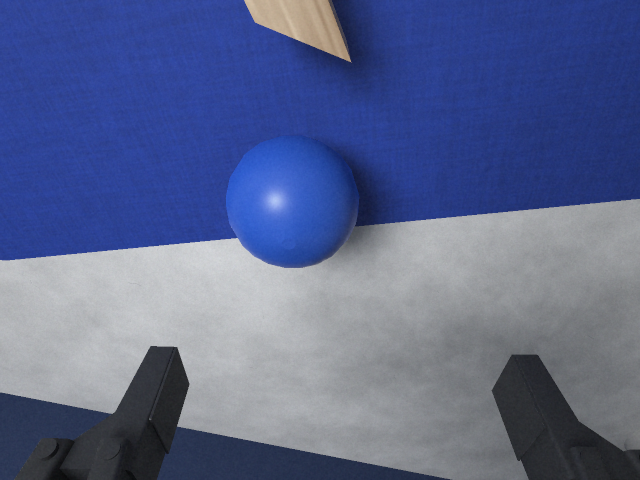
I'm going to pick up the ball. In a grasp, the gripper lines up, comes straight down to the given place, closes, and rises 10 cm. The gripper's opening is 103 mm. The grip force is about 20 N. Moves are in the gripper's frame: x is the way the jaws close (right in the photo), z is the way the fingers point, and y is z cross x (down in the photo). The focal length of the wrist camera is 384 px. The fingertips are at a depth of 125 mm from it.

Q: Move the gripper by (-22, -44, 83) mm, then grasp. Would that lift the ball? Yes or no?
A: No

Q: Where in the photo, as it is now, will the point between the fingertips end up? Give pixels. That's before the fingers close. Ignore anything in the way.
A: (288, 134)
